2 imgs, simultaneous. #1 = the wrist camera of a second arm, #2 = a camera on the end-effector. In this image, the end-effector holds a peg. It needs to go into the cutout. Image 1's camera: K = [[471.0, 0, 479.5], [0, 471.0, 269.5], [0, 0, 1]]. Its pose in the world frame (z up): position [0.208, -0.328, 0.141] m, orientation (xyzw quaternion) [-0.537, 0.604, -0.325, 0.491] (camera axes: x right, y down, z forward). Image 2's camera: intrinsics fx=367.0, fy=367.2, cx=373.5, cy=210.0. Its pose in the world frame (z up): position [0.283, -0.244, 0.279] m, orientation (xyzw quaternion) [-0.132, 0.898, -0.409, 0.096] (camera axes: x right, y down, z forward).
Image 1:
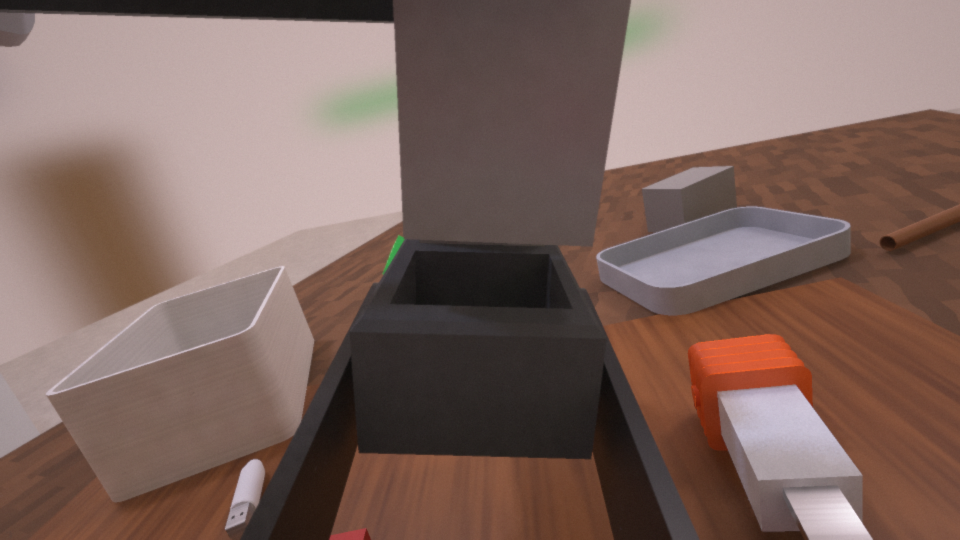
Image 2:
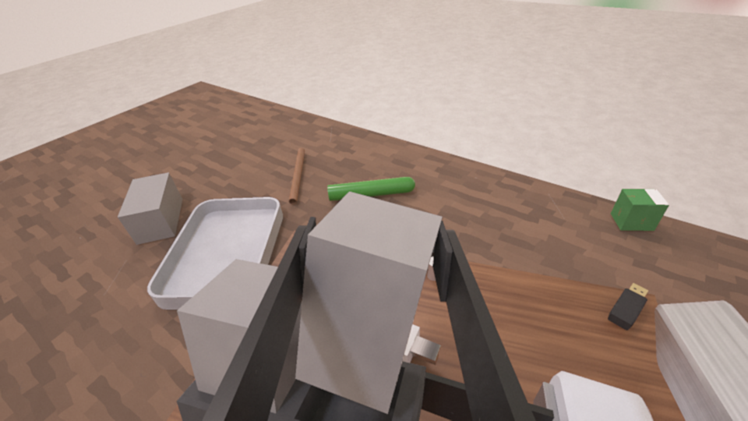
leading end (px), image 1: (497, 210)
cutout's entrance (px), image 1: (481, 275)
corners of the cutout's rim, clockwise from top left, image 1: (415, 250), (549, 254), (572, 308), (389, 304)
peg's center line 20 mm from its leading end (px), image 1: (501, 131)
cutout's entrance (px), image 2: (353, 391)
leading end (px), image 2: (356, 358)
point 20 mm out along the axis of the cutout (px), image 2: (353, 361)
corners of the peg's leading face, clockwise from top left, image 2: (332, 315), (407, 341), (387, 413), (295, 378)
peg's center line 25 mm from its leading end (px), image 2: (363, 318)
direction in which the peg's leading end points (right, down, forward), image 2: [-0.16, 0.88, 0.45]
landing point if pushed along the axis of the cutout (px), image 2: (356, 385)
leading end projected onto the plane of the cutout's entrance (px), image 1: (494, 275)
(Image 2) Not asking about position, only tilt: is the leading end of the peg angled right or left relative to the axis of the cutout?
left
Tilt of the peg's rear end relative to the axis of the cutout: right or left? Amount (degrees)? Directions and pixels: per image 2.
8° right
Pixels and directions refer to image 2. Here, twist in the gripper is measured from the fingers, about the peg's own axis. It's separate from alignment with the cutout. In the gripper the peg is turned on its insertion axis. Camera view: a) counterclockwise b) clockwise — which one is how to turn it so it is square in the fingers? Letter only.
a
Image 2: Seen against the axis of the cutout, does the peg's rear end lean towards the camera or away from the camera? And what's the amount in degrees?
2° towards
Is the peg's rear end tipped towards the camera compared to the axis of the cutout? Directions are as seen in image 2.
yes
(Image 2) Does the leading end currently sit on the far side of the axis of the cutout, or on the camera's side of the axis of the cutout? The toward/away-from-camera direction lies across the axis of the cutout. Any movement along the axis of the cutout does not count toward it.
far side
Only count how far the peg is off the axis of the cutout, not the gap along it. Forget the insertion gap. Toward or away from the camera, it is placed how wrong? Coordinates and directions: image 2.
Too far away from the camera
